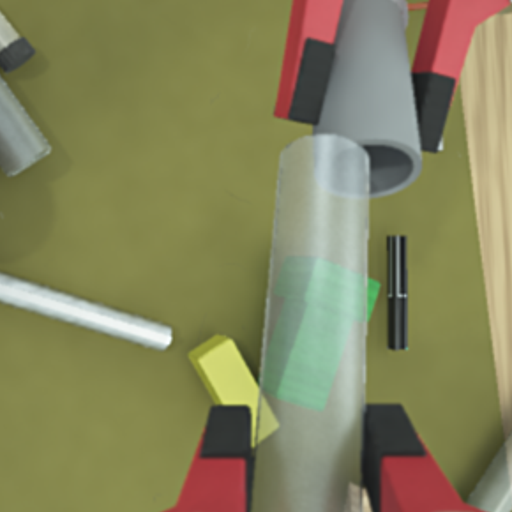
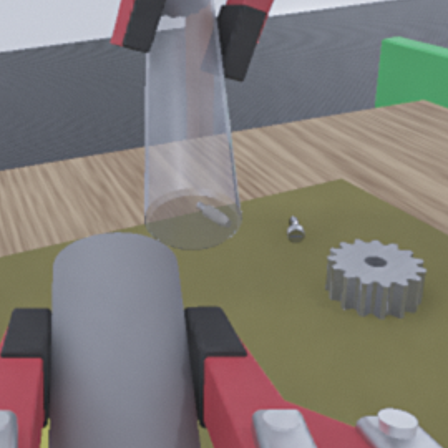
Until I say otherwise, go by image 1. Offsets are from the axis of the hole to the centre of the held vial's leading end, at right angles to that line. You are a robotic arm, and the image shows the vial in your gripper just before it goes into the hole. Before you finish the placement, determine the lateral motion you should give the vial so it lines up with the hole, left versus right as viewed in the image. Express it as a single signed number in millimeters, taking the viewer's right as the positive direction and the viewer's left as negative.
+9.9 mm
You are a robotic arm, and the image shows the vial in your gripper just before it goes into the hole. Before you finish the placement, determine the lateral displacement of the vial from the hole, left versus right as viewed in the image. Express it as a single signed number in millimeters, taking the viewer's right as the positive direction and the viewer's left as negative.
-9.9 mm
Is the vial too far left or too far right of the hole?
left
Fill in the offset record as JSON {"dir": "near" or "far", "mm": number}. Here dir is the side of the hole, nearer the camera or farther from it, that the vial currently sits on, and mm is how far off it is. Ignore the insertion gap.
{"dir": "near", "mm": 15.0}
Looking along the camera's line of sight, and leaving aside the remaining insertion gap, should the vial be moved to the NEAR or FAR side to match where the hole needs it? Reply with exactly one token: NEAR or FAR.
FAR
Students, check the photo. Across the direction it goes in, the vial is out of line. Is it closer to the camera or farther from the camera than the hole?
Closer
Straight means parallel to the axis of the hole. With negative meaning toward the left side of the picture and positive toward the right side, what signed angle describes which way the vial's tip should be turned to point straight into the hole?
-5°
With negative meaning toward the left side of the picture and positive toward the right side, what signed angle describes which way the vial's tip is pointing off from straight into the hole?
+5°
